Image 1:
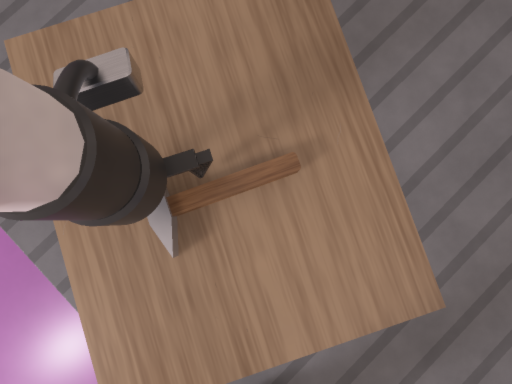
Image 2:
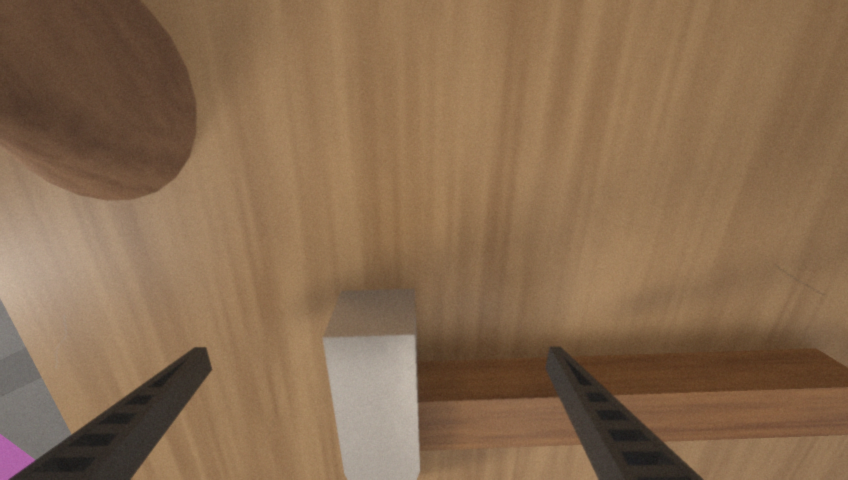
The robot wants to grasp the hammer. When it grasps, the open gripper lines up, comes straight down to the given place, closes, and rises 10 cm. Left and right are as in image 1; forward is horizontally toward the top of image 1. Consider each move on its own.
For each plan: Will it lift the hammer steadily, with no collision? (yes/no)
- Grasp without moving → yes
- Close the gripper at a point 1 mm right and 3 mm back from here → yes
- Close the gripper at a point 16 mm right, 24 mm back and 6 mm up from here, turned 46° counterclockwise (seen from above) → yes
